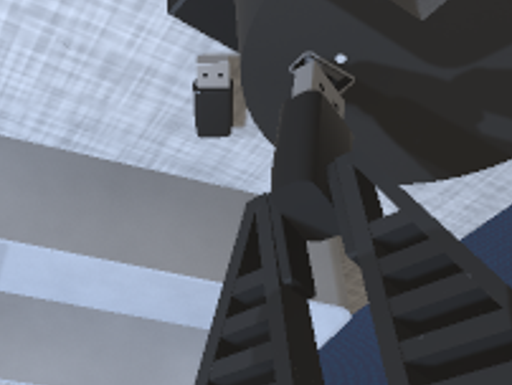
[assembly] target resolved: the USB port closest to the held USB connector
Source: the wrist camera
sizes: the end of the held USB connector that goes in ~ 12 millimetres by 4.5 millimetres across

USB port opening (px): (322, 74)
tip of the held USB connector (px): (320, 85)
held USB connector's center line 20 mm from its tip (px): (314, 147)
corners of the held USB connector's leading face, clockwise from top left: (295, 68), (314, 59), (345, 101), (326, 109)
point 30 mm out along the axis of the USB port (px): (344, 186)
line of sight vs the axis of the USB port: 43°
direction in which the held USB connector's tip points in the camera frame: [0.23, -0.63, 0.74]
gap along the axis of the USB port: 2.4 mm
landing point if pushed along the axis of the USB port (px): (318, 77)
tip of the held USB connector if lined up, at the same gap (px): (323, 82)
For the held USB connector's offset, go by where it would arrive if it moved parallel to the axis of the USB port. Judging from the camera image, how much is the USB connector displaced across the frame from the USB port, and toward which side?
0.8 mm toward the left
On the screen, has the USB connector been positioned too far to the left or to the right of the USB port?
It has been positioned too far to the left.
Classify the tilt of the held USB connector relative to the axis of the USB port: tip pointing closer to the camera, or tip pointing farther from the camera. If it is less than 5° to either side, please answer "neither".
farther
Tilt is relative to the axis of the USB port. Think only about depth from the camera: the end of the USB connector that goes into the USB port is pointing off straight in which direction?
Away from the camera
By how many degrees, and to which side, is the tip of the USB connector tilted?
9° to the right
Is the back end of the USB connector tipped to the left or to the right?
left
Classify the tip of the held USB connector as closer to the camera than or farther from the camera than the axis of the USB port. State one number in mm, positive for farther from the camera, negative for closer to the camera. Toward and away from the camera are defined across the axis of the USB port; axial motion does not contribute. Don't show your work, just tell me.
0.7
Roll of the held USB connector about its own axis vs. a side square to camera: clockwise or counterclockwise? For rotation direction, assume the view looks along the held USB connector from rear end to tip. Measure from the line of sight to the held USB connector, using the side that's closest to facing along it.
counterclockwise
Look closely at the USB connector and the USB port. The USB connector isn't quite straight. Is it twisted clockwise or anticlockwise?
clockwise
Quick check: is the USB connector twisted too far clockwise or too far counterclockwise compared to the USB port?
clockwise
